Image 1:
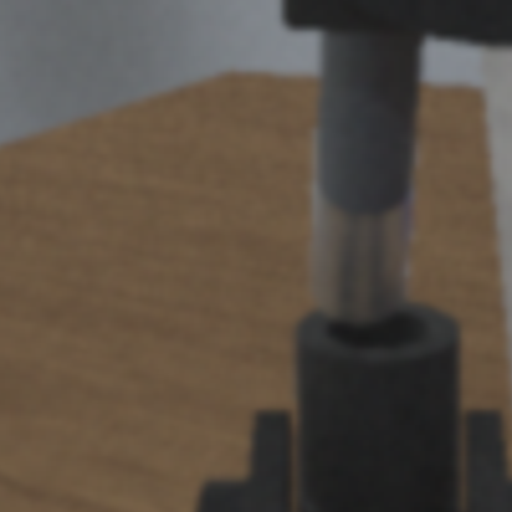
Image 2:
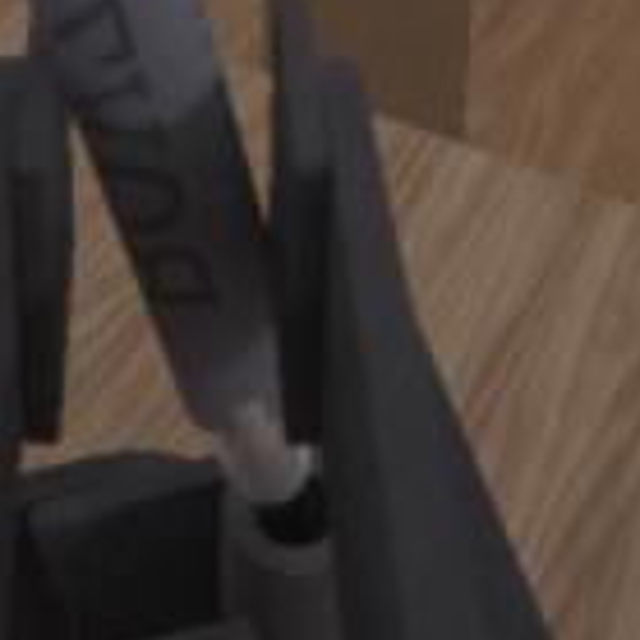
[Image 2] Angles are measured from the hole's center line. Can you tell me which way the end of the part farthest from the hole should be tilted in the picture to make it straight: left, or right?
Right
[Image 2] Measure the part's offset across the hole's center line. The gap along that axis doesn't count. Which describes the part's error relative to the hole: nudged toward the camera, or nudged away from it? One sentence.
It's nudged away from the camera.
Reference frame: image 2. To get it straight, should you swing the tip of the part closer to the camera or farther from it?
closer
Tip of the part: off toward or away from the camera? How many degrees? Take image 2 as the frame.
Away, 6.7°
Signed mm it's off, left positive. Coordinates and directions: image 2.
2 mm
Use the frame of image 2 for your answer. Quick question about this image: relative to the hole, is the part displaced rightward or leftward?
It's displaced leftward.
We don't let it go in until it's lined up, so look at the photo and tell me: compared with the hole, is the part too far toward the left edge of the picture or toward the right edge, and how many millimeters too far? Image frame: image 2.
Toward the left edge, 2 mm
